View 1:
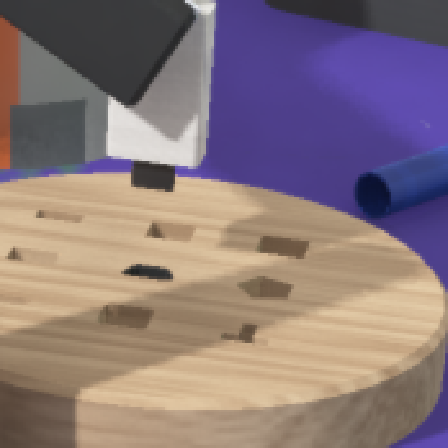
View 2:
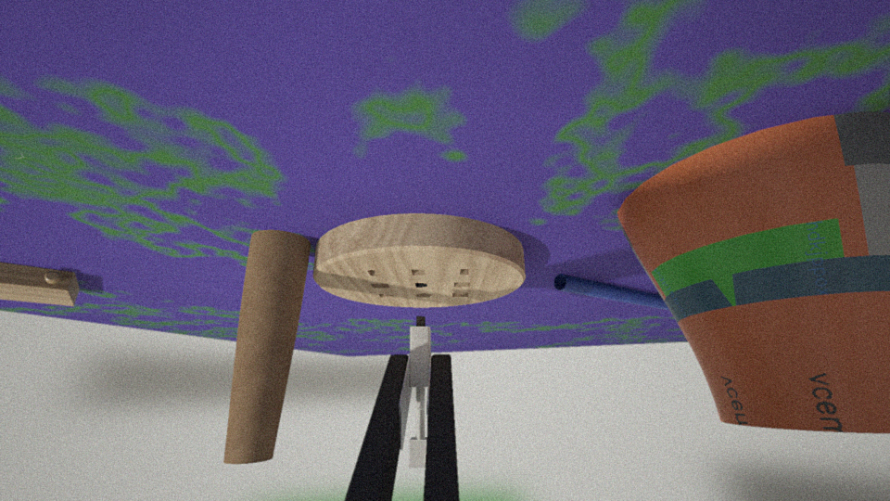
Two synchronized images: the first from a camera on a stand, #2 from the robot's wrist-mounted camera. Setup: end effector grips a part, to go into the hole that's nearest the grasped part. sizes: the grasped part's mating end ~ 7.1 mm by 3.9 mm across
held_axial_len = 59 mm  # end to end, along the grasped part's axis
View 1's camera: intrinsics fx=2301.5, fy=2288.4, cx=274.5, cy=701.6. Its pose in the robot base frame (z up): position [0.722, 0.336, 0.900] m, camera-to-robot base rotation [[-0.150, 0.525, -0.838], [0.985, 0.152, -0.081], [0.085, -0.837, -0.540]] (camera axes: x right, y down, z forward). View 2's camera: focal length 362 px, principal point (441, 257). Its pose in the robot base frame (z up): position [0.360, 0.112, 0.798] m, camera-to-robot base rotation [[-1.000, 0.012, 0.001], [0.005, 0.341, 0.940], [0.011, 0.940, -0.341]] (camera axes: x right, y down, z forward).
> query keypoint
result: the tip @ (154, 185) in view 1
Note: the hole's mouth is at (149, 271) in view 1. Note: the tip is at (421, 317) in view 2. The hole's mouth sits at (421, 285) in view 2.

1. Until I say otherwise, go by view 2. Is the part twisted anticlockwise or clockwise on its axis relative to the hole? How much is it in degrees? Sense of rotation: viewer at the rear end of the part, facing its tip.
0 degrees
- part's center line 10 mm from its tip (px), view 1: (157, 125)
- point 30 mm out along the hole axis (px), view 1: (159, 94)
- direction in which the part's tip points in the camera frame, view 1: [-0.09, 0.84, 0.54]
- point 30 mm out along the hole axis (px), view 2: (420, 351)
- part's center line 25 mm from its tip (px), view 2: (420, 375)
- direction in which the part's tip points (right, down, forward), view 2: [-0.01, -0.94, 0.34]
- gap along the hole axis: 15 mm
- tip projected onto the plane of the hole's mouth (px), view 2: (421, 285)
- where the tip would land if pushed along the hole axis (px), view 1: (149, 271)
